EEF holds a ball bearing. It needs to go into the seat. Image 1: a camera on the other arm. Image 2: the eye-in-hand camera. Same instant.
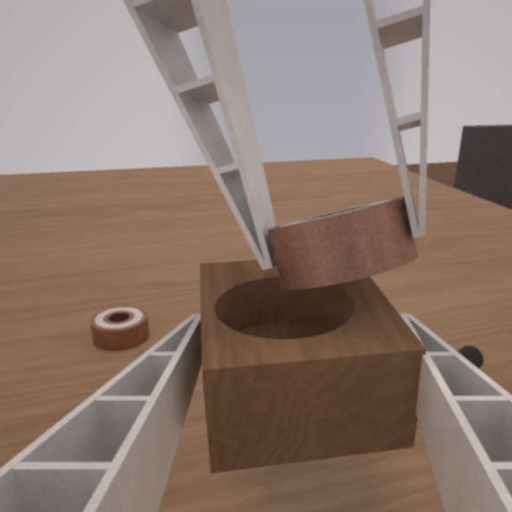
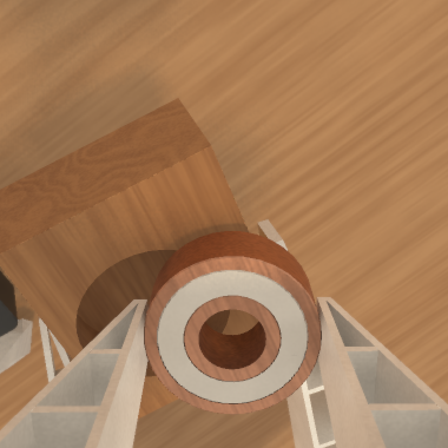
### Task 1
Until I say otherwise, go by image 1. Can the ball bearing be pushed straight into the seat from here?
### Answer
Not yet. Swing the ball bearing's tail end 14.5° to the right and 15.1° toward the viewer, pivoting on its leading end. Move the ball bearing 17.4 mm to the left and 3.5 mm toward the viewer. Then slide it straight in.
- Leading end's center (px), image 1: x=348, y=270
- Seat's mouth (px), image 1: x=284, y=304
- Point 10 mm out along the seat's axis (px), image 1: x=284, y=271
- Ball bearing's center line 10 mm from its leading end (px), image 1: x=340, y=234
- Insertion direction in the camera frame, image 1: [-0.01, 0.91, 0.42]
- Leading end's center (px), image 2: x=231, y=307
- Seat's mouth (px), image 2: x=155, y=317
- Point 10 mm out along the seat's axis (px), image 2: x=164, y=342
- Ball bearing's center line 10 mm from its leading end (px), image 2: x=232, y=327
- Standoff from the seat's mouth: 9.3 mm
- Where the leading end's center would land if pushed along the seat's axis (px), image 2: x=220, y=285
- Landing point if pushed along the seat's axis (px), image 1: x=347, y=300
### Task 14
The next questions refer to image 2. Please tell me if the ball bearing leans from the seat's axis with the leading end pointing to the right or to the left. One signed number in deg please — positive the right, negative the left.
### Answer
+12.3
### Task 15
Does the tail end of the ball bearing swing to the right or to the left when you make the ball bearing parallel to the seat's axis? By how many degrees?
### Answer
Right, 12.3°
